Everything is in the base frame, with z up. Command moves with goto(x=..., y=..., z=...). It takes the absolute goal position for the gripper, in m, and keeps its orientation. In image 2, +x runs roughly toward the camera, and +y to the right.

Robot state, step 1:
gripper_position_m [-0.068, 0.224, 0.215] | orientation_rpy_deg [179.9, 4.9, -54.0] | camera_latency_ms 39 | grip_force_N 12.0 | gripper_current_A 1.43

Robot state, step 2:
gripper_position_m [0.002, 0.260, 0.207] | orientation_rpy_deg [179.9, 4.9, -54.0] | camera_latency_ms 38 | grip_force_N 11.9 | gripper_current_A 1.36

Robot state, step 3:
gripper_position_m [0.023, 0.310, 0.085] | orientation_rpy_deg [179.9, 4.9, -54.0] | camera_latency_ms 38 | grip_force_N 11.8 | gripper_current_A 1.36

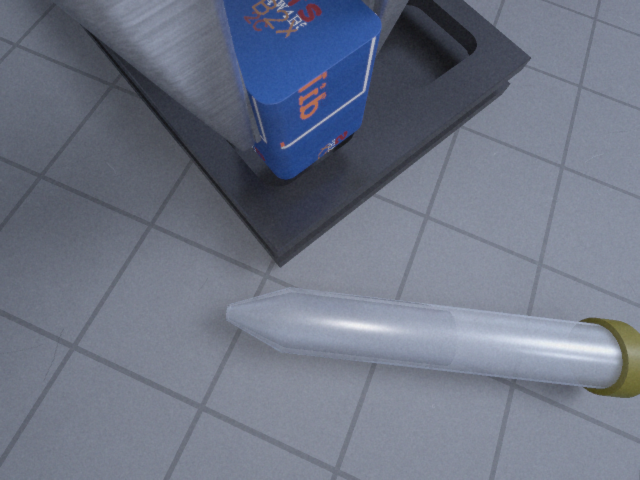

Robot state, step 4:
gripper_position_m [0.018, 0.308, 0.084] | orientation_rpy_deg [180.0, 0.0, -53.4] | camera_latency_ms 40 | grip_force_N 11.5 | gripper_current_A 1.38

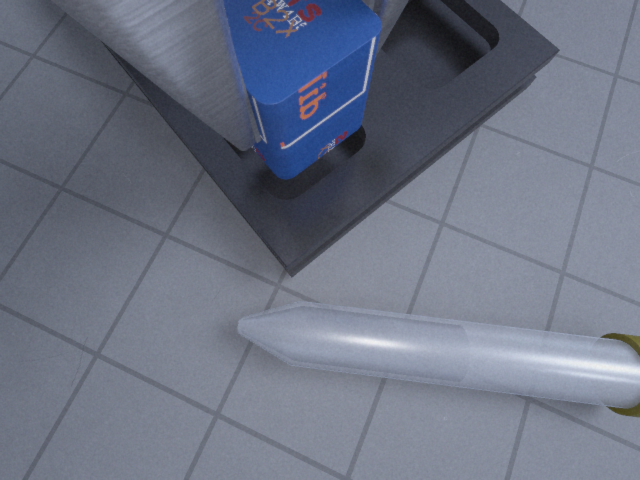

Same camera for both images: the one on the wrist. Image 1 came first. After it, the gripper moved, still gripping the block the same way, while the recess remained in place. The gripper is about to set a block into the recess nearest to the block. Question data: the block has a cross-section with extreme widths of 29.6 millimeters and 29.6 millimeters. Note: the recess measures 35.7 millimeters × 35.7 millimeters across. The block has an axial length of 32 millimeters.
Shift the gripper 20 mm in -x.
goto(x=-0.002, y=0.308, z=0.084)
